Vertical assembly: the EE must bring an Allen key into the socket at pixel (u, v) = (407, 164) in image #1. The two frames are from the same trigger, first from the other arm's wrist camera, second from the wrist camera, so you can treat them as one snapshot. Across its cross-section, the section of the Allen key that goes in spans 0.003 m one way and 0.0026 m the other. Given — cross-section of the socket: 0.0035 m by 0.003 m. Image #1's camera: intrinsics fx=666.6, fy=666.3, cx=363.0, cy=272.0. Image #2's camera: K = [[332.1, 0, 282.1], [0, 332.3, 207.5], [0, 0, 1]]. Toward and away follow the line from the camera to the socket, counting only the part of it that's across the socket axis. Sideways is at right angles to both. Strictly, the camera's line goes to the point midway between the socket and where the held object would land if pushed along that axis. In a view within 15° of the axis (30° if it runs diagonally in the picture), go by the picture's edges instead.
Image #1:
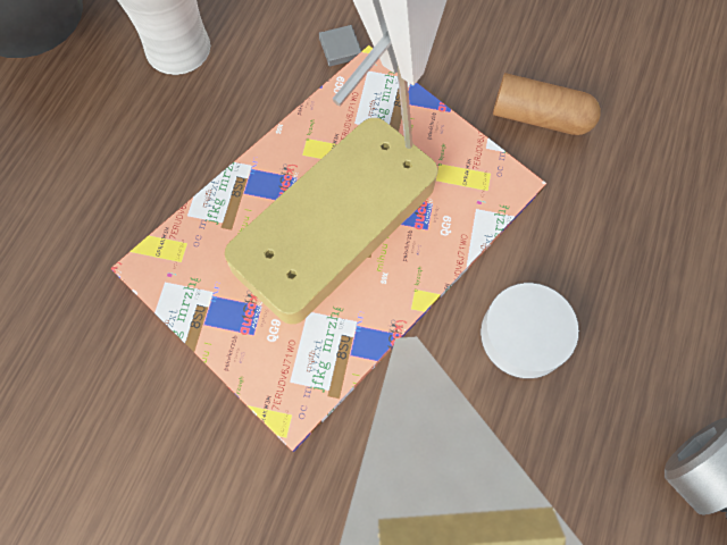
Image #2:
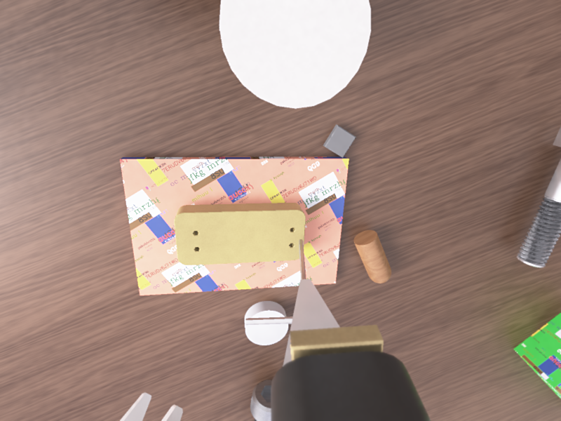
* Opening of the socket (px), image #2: [291, 245]
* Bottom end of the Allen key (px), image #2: [300, 240]
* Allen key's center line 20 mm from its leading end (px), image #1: [406, 122]
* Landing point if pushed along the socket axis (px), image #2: [300, 239]
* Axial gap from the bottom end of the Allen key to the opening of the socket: 2.1 mm
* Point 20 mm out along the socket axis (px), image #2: [297, 260]
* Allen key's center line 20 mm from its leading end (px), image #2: [301, 255]
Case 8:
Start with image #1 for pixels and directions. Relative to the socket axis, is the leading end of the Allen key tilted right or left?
Right
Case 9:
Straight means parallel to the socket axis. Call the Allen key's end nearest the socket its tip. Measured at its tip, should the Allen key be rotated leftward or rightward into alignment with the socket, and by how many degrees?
Leftward, 5.7°
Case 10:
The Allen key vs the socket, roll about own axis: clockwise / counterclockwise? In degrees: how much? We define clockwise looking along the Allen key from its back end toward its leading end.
Can't tell exactly from this view: probably between 11.0° clockwise and 27.0° counterclockwise. I'd look again from closer, or from another side.
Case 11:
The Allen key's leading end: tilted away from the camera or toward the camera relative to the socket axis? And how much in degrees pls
Away, 8.1°
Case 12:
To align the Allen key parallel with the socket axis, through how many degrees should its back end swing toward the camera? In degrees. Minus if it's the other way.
-8.1
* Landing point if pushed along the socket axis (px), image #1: [408, 148]
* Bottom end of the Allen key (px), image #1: [409, 145]
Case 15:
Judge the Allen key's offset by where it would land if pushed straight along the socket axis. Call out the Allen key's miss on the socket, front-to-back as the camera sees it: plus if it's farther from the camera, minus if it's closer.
+6.9 mm
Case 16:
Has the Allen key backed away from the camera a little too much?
Yes
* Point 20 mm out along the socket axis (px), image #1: [411, 135]
